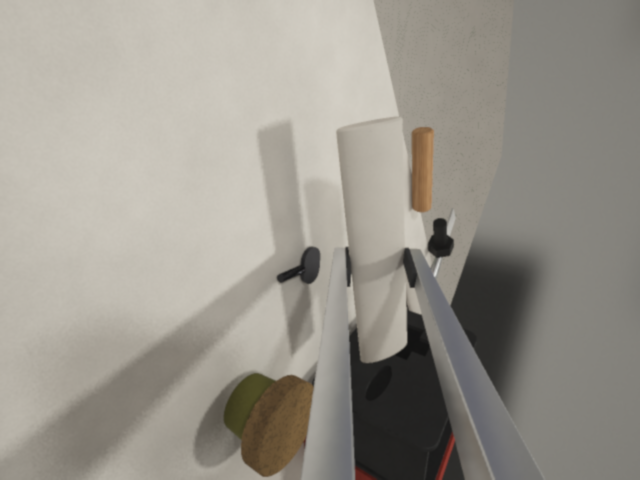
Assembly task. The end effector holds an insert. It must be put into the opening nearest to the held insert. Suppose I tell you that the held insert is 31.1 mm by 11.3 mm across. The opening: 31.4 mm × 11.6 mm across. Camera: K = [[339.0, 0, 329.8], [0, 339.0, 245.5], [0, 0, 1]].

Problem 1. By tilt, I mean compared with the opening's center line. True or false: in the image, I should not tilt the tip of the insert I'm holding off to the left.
False

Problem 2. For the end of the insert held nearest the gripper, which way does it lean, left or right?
left

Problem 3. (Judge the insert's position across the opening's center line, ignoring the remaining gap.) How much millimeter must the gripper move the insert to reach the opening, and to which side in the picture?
2 mm to the left

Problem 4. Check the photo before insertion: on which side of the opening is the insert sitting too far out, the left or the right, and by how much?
The right, 2 mm

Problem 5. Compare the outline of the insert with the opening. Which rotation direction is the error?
Clockwise

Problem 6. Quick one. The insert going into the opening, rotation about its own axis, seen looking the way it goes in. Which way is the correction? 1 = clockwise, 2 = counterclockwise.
2

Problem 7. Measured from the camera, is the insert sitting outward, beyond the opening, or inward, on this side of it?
Inward

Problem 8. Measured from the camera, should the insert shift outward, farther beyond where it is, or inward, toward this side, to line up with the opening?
Outward

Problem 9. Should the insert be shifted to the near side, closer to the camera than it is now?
No

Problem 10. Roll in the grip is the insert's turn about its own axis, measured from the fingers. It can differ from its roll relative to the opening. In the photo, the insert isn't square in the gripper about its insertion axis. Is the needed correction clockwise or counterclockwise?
Clockwise

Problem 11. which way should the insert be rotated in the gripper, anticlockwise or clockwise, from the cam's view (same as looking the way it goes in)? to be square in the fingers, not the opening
clockwise

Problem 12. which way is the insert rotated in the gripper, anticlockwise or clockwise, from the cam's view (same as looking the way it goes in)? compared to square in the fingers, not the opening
anticlockwise
